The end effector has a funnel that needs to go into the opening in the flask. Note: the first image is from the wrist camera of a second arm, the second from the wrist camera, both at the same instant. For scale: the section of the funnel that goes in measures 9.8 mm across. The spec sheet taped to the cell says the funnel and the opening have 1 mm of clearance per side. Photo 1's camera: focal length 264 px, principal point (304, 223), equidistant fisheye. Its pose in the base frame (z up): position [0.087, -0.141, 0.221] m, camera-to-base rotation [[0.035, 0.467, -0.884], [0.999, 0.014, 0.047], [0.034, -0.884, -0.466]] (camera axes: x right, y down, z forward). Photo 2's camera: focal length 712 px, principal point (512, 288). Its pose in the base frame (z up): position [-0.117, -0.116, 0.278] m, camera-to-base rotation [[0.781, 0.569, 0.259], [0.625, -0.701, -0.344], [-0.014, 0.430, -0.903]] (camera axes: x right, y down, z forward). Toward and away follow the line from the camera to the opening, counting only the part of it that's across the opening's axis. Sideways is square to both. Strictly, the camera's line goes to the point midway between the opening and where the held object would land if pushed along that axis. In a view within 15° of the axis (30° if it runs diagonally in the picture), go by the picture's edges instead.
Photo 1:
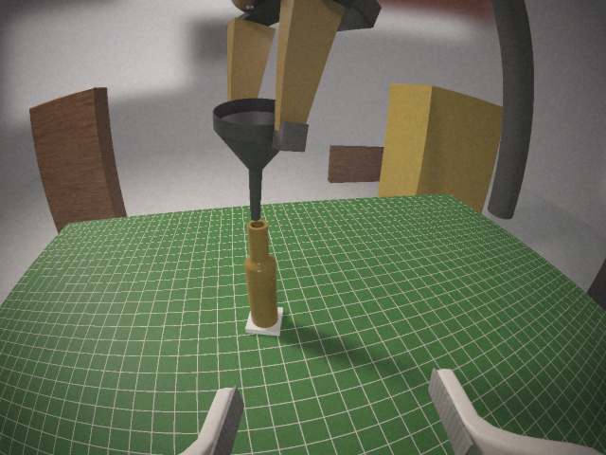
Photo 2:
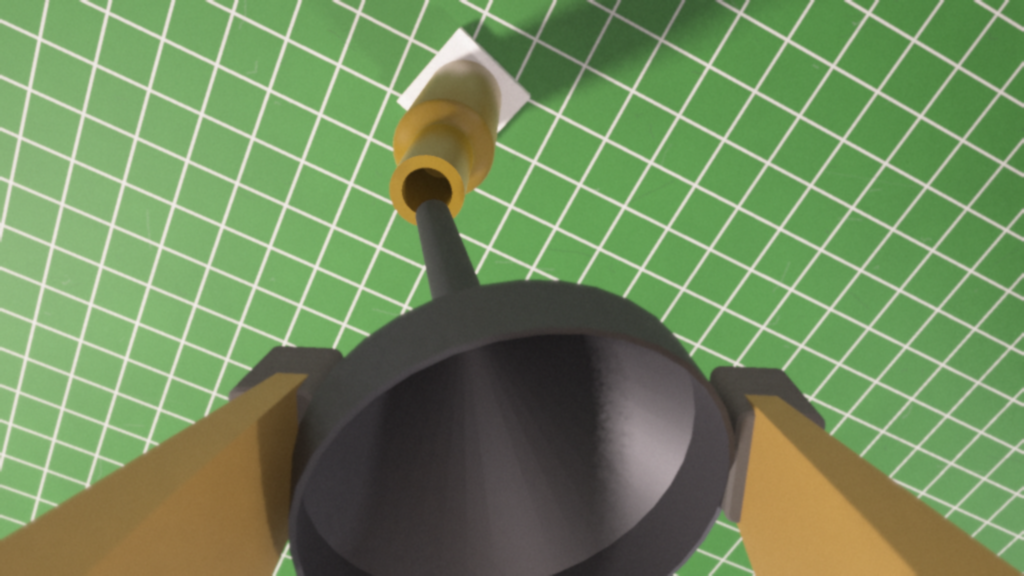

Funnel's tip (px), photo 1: (255, 217)
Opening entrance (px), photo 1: (257, 224)
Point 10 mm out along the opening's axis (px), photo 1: (257, 213)
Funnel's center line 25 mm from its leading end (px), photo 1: (255, 191)
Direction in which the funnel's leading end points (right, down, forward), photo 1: [-0.12, 0.74, 0.66]
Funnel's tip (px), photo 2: (433, 215)
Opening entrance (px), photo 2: (427, 192)
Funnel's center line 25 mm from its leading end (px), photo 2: (449, 269)
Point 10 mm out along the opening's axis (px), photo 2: (421, 206)
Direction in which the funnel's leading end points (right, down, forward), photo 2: [-0.22, -0.50, 0.84]
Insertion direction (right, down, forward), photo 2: [0.01, -0.43, 0.90]
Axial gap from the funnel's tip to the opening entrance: 8 mm
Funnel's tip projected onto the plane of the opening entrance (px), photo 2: (436, 204)
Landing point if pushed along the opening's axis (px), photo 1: (256, 226)
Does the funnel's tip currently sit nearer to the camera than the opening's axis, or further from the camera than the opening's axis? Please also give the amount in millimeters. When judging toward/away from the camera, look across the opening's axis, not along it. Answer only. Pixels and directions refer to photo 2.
2 mm further
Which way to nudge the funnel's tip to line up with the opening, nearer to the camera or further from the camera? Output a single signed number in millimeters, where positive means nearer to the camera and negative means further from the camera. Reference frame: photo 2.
2
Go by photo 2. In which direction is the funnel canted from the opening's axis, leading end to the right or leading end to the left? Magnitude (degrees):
15° left
